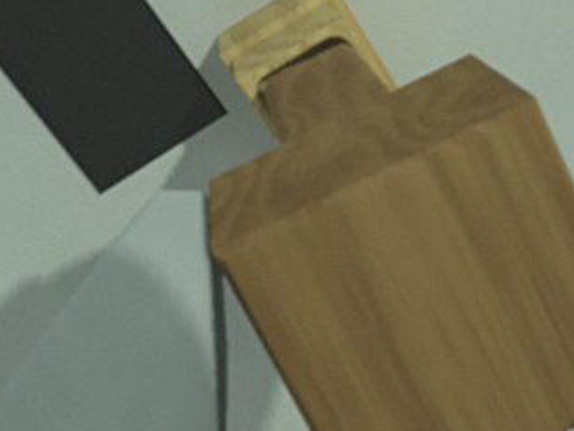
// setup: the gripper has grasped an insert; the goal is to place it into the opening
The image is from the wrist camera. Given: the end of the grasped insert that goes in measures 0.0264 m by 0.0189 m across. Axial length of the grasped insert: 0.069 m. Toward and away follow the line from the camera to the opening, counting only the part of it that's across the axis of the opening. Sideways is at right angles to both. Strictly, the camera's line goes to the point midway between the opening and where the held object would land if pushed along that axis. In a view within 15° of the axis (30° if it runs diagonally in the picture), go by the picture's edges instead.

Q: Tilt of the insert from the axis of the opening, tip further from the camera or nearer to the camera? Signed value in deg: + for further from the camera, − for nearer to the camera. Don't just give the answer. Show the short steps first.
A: If it were straight, the insert would be seen about 24° from end-on
It's seen about 21° from end-on
Its back end leans 24 - 21 = 3° nearer to the camera, so its tip points further from the camera
Answer: +3
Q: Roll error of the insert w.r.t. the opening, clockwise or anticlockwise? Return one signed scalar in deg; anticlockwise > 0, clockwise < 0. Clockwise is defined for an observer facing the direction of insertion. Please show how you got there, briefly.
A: Across its tip, its midline runs from (289, 142) to (379, 99)
Matched to the opening, that would run from (292, 146) to (377, 95)
So it's rolled about 6° clockwise
Answer: -6
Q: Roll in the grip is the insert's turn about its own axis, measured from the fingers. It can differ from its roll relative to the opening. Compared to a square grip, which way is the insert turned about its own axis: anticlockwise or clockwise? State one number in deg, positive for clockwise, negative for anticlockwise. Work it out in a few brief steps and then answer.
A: Across its tip, its midline runs from (289, 142) to (379, 99)
Square in the fingers, that would run from (284, 121) to (384, 121)
So it's rolled about 27° anticlockwise
Answer: -27
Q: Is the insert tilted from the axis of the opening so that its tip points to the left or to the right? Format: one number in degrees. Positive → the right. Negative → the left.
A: -2
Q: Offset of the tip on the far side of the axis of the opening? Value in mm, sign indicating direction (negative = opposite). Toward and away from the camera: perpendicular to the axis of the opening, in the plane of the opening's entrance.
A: 0.0
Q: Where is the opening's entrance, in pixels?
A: (331, 114)
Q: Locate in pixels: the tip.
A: (334, 121)
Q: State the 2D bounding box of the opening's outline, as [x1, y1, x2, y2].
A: [250, 31, 411, 194]
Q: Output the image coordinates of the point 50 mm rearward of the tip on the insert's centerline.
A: (400, 242)
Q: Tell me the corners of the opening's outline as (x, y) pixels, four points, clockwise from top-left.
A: (250, 85), (340, 31), (411, 143), (323, 194)
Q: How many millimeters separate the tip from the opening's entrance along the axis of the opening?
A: 3.1 mm
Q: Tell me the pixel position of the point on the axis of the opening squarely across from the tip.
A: (334, 121)
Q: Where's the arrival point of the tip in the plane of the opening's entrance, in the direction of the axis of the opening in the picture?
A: (331, 114)
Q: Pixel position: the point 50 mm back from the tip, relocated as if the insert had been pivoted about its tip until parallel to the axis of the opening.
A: (397, 268)
